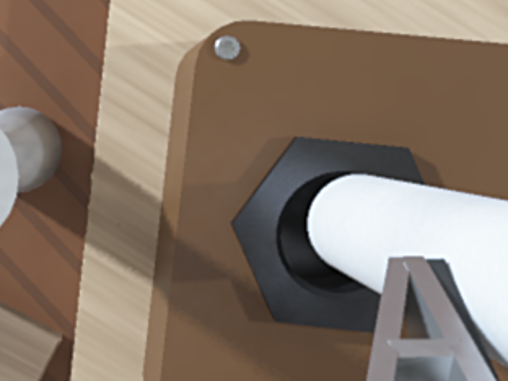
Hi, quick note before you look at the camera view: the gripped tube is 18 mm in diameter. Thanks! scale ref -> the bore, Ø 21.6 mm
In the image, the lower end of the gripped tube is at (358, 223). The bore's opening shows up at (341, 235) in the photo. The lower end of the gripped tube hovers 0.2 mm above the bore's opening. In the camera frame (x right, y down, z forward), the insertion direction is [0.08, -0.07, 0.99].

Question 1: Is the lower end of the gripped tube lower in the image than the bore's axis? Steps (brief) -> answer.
Leading end at (358, 223), bore at (341, 235)
Gap along the axis ≈ 0.2 mm
Pushed straight in, it lands at (358, 223)
Its miss has a component of 12.3 px up in the image
Scale that way ≈ 5.43 px/mm
Offset = 12.3 / 5.43 = 2.3 mm
=> No
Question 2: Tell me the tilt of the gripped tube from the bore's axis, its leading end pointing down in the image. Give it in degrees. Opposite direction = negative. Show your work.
Leading end at (358, 223)
50 mm back along its center line: (445, 256)
If it were straight, that would be at (445, 256)
The difference has a component of 0.3 px up in the image
At about 7.19 px/mm, that's 0.3 / 7.19 = 0.0 mm
Its rear end leans asin(0.0 / 50) = 0° that way
=> 0
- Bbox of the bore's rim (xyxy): [282, 177, 402, 293]
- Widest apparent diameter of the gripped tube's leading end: 101 px
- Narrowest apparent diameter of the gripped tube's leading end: 97 px
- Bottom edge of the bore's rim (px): (340, 293)
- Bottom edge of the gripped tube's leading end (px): (357, 272)
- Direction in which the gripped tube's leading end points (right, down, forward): [0.08, -0.07, 0.99]
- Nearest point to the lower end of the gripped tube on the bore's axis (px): (342, 235)
